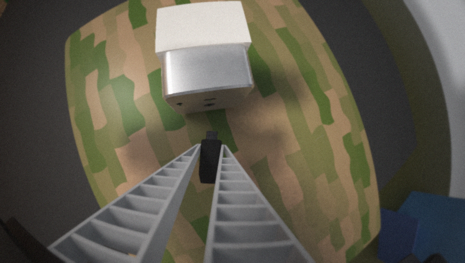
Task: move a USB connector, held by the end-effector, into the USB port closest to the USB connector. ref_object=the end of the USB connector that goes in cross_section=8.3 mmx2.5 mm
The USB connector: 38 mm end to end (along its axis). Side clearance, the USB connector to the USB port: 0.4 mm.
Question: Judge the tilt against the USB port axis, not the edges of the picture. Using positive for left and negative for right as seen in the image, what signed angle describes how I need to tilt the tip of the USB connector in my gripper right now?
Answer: 12°
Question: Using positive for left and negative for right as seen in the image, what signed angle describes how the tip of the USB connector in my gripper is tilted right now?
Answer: -12°
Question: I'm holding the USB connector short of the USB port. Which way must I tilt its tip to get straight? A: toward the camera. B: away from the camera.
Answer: A
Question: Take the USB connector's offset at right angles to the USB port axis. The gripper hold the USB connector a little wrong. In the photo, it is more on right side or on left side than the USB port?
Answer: Left side
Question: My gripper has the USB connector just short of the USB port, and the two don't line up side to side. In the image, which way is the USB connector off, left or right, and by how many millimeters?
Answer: Left, 1.8 mm
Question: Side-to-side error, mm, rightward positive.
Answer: -1.8 mm
